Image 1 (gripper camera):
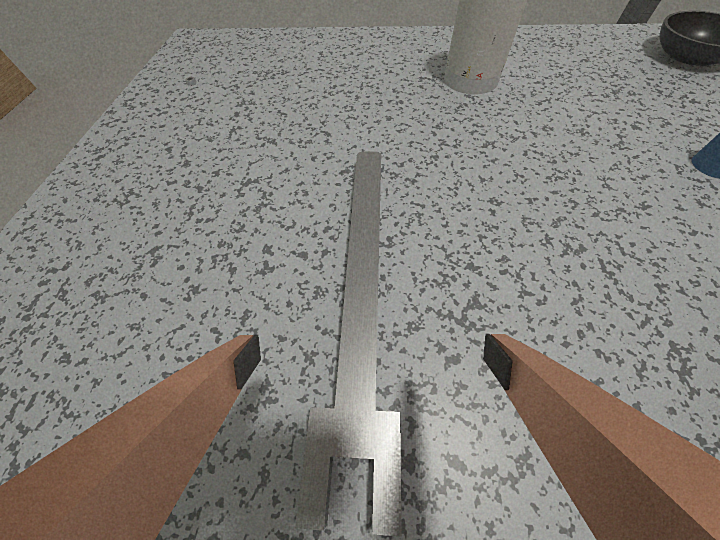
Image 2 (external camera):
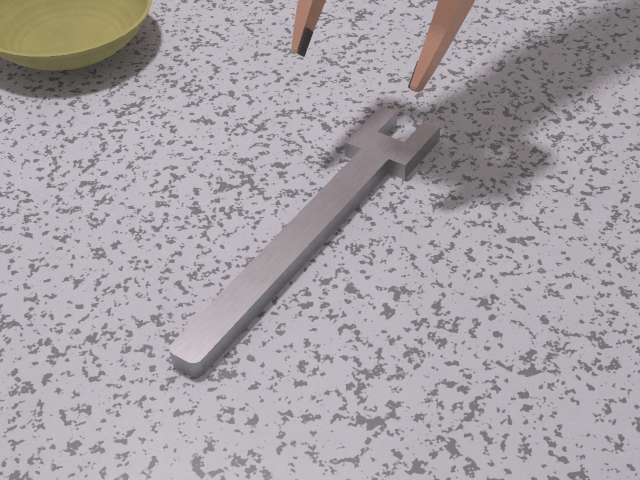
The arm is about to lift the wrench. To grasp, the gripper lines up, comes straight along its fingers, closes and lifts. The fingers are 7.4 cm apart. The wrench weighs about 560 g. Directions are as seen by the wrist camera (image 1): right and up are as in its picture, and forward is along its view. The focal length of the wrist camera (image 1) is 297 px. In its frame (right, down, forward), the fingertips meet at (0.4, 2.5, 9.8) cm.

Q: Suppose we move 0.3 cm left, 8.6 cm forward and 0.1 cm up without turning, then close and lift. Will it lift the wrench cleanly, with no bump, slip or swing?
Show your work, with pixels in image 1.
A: Open fingertips: (301, 309) and (421, 308)
Their height above the table: 0.8 cm
Way in: clear.
The fingers overlap it by 1.1 cm from their tips.
Width at the pads: 2.0 cm
Once gripped, the pads press on it head-on.
Weight: about 560 g
Center of mass: (361, 298)
The pads can hold that.
Answer: Yes
